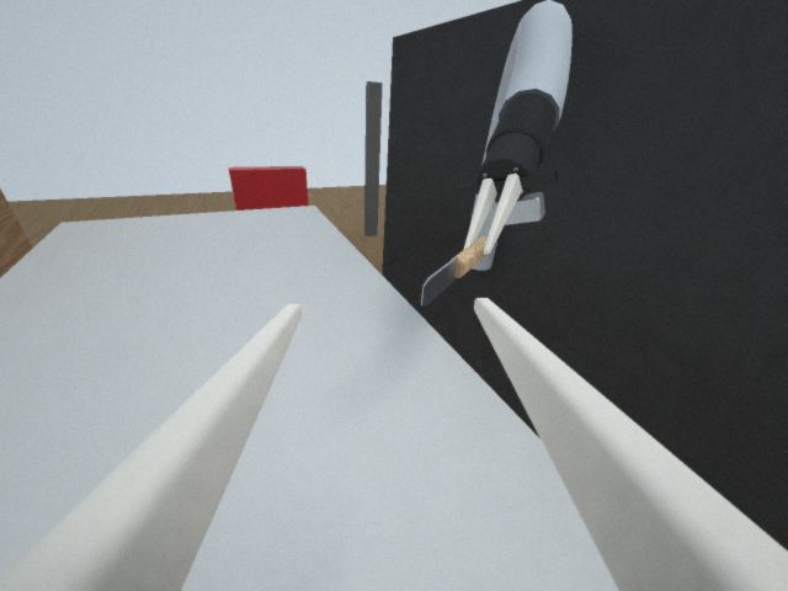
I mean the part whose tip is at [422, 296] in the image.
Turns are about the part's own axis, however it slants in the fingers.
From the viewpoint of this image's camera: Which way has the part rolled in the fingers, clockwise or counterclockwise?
clockwise
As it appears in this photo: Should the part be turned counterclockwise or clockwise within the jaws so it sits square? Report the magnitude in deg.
18 deg counterclockwise
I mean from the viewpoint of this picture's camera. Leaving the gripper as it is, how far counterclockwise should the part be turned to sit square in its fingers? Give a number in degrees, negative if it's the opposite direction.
18
